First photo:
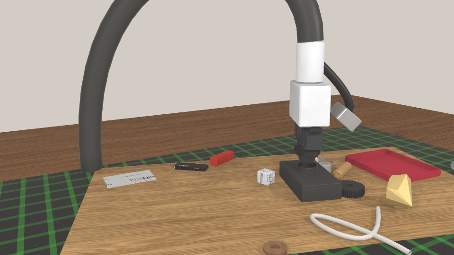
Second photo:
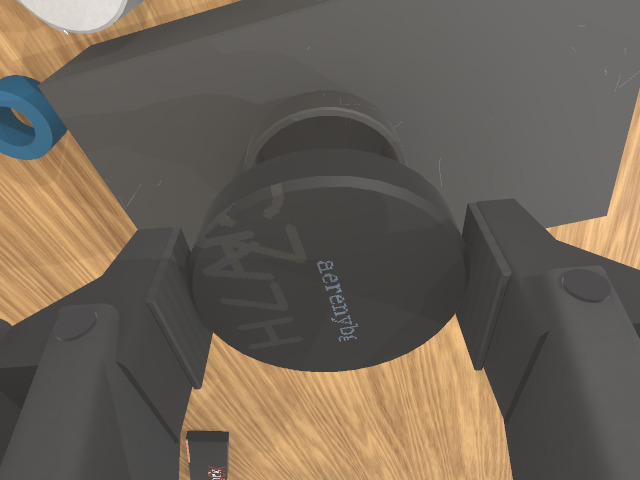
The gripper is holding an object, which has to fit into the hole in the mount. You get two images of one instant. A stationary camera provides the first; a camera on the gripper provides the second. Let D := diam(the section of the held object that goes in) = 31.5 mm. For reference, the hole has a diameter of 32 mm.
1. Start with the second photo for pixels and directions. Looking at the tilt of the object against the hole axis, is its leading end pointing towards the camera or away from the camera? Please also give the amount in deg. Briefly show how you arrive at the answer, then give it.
If it were straight, the object would be seen about 36° from end-on
It's seen about 37° from end-on
Its back end leans 37 - 36 = 1° away from the camera, so its leading end points towards the camera
Answer: Towards, 1°
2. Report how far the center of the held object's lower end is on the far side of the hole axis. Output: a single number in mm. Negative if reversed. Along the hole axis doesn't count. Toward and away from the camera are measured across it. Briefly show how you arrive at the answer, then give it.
The second photo: leading end at (324, 208), hole at (326, 188)
The first photo: leading end at (306, 161), hole at (307, 164)
Let g be the gap along the axis, d the offset away from the second photo's camera, and s the offset to the right in the second photo
s ≈ -0.7 mm
In the second photo it looks 4.0 mm out along the axis: 0.55 g + 0.83 d + 0.01 s = 4.0
In the first photo it looks 5.8 mm out along the axis: 0.94 g - 0.07 d - 0.33 s = 5.8
Solving: g = 6.0 mm, d = 0.9 mm
Answer: +0.9
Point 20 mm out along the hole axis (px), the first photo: (307, 153)
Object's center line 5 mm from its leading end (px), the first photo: (306, 158)
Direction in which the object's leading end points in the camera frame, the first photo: [0.02, 0.97, 0.23]
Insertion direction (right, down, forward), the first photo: [0.01, 0.97, 0.25]
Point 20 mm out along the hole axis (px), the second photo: (332, 251)
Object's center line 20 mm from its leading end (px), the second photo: (328, 281)
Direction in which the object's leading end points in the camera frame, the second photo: [-0.02, -0.65, 0.76]
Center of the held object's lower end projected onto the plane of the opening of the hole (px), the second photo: (323, 191)
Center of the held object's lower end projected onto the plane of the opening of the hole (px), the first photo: (306, 164)
